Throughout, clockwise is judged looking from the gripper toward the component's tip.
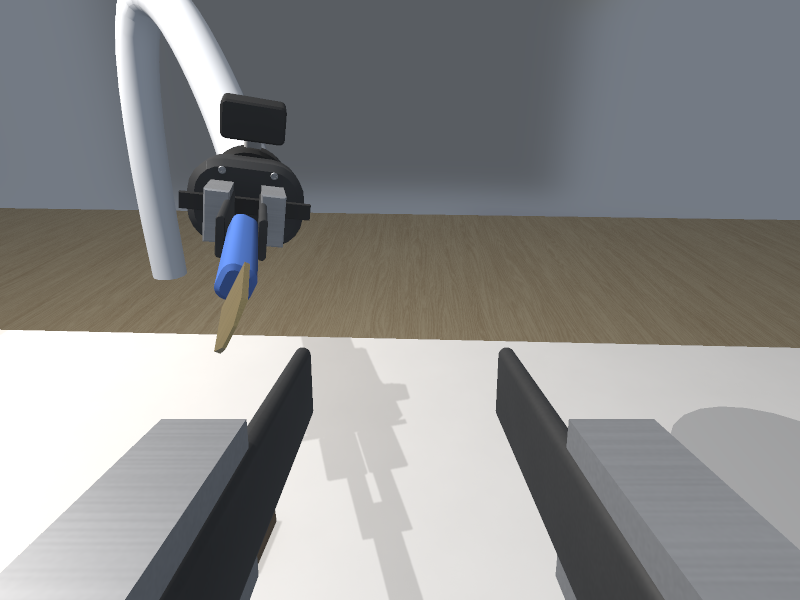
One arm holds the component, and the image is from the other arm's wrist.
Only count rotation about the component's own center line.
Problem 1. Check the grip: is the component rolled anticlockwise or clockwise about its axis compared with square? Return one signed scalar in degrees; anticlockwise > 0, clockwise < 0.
22
